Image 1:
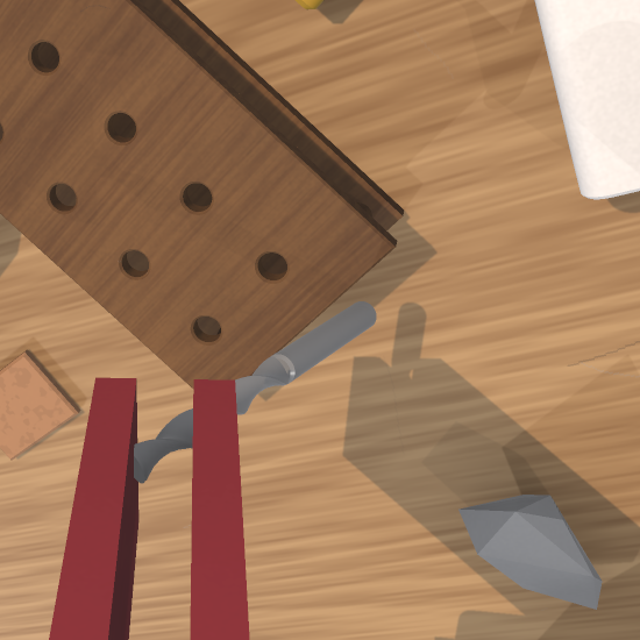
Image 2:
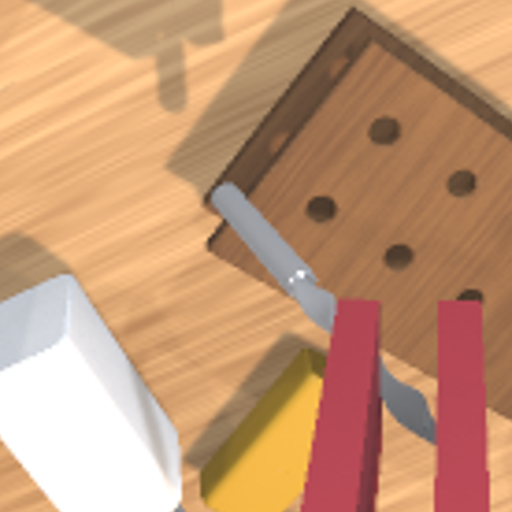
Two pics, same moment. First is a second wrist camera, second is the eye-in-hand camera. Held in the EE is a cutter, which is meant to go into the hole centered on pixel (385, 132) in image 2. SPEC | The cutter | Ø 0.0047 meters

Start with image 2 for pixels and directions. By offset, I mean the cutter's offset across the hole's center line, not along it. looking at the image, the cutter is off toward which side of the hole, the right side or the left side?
the left side
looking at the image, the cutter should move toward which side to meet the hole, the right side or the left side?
the right side
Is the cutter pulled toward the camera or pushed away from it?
pushed
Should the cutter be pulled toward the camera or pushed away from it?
pulled
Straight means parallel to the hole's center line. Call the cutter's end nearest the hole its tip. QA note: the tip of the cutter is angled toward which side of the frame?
Left
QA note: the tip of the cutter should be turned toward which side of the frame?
Right
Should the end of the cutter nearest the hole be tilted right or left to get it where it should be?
right
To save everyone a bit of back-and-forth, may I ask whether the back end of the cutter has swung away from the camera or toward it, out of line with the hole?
Away
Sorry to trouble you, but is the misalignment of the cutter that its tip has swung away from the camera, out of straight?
No
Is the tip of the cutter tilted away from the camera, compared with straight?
No
